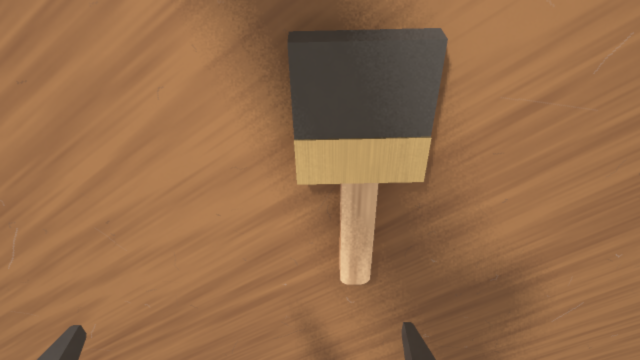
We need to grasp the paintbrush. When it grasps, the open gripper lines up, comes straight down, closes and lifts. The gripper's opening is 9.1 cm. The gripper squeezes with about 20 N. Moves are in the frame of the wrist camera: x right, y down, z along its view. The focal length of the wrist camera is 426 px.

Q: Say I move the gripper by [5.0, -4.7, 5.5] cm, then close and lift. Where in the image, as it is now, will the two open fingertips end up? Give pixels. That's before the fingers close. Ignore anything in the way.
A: [279, 168] and [498, 167]

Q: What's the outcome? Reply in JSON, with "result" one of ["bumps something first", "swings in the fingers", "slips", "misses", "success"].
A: {"result": "misses"}
